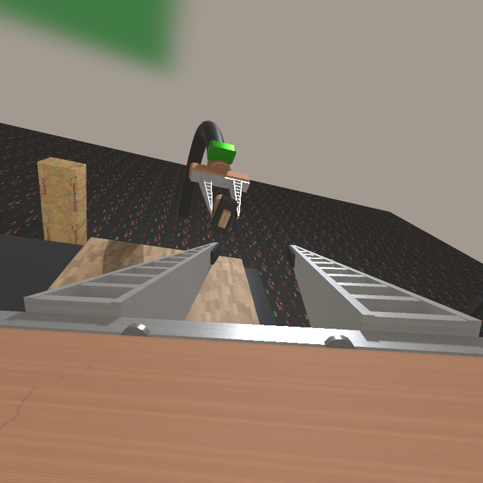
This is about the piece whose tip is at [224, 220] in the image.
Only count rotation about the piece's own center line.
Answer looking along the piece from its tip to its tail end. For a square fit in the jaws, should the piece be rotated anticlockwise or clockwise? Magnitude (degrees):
anticlockwise, 8.5°
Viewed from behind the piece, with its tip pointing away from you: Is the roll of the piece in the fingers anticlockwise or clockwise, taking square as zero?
anticlockwise
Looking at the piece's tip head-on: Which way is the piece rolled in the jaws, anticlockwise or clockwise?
clockwise
